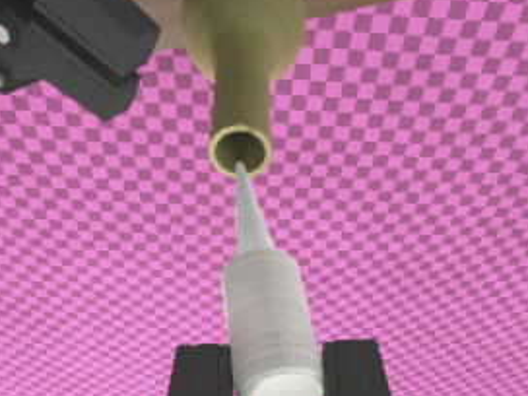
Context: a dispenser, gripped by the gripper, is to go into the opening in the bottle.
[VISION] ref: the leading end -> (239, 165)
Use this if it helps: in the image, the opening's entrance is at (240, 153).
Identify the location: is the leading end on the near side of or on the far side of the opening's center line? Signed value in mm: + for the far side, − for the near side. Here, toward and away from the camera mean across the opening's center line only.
0.4
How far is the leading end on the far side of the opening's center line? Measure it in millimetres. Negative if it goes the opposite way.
0.4
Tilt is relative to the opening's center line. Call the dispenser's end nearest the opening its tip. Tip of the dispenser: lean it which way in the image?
Right
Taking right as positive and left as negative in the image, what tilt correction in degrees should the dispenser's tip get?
7°
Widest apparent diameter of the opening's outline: 51 px
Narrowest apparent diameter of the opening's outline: 43 px
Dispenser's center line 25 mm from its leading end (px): (249, 220)
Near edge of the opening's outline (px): (240, 131)
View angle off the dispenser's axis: 37°
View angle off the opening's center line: 36°
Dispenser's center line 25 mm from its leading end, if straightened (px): (238, 221)
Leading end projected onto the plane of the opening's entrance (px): (240, 154)
